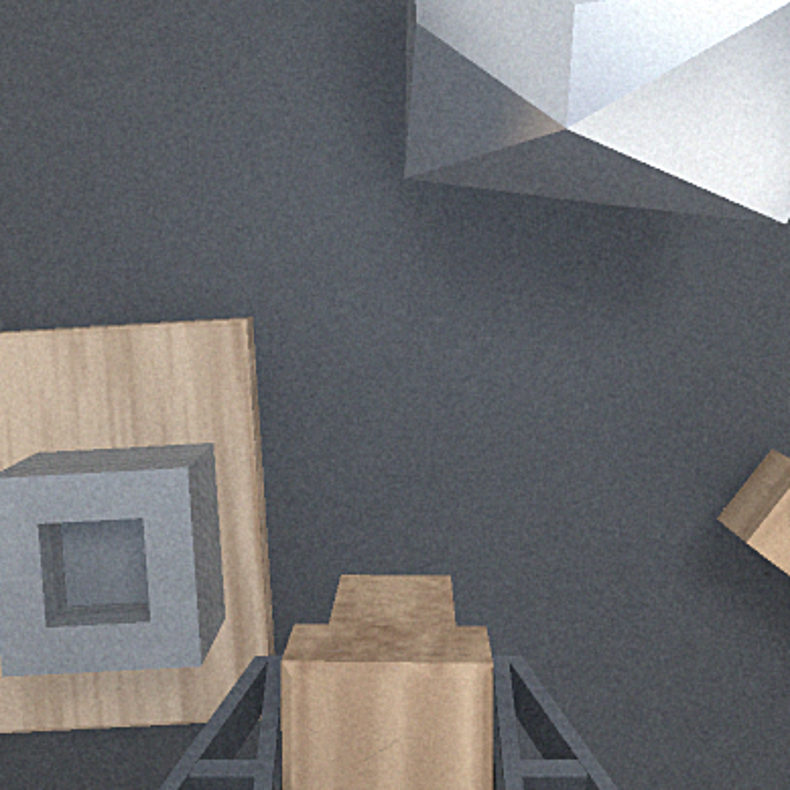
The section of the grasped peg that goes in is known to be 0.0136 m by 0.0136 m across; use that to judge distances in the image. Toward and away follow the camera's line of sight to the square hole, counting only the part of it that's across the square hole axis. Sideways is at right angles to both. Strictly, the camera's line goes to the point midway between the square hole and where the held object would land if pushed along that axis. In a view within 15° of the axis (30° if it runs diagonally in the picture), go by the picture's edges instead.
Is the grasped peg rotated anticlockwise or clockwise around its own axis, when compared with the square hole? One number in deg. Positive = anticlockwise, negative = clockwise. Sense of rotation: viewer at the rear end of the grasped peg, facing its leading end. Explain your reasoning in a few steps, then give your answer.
Across its leading end, its midline runs from (341, 628) to (450, 629)
Matched to the square hole, that would run from (341, 631) to (450, 626)
So it's rolled about 3° clockwise
So: -3
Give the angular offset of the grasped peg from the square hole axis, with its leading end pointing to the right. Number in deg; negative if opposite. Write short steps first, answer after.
Leading end at (395, 629)
30 mm back along its center line: (388, 739)
If it were straight, that would be at (393, 741)
The difference has a component of 5.5 px to the left
At about 10.47 px/mm, that's 5.5 / 10.47 = 0.5 mm
Its rear end leans asin(0.5 / 30) = 1° that way, so its leading end points to the right
So: +1
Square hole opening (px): (94, 573)
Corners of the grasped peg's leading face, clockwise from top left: (341, 574), (450, 575), (450, 683), (341, 682)
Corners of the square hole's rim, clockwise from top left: (37, 523), (143, 518), (150, 622), (45, 627)
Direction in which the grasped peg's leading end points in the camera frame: [0.03, -0.05, 1.00]
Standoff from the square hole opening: 7.6 mm
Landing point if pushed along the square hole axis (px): (396, 608)
